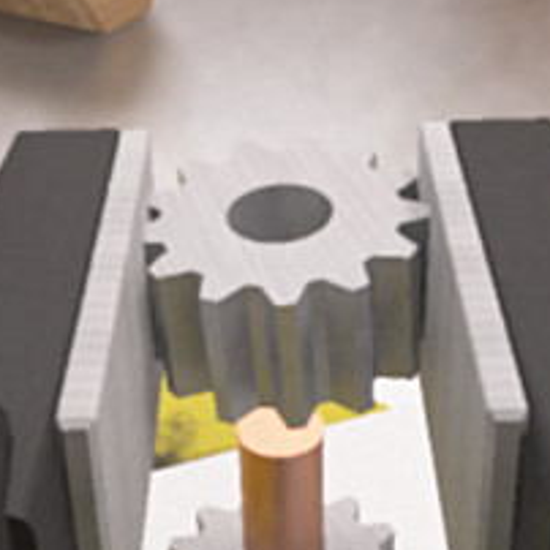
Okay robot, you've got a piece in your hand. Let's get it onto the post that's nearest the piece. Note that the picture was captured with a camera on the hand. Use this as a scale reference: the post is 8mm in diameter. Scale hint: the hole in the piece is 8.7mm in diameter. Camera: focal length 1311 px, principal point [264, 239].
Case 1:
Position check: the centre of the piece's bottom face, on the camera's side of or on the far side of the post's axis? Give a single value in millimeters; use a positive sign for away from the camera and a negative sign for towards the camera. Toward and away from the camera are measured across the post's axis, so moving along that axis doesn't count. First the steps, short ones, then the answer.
Bottom at [290, 332], post at [280, 428]
Gap along the axis ≈ 12.5 mm
Pushed straight on, it lands at [293, 447]
Its miss has a component of 19.6 px towards the camera
Scale that way ≈ 6.89 px/mm
Offset = 19.6 / 6.89 = 2.8 mm
Final answer: -2.8
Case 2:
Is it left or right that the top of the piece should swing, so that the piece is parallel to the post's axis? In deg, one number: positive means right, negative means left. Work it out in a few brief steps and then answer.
Bottom at [290, 332]
10 mm back along its center line: [281, 236]
If it were straight, that would be at [288, 230]
The difference has a component of 6.8 px left
At about 12.27 px/mm, that's 6.8 / 12.27 = 0.6 mm
Its top leans asin(0.6 / 10) = 3° that way, so its bottom points right
Final answer: 3
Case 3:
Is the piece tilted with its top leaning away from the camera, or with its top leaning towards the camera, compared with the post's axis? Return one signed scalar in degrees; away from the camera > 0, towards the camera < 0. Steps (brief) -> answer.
If it were straight, the piece would be seen about 56° from end-on
It's seen about 51° from end-on
Its top leans 56 - 51 = 5° towards the camera, so its bottom points away from the camera
Final answer: -5
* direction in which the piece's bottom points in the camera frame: [0.08, 0.82, 0.57]
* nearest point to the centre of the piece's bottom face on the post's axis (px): [277, 314]
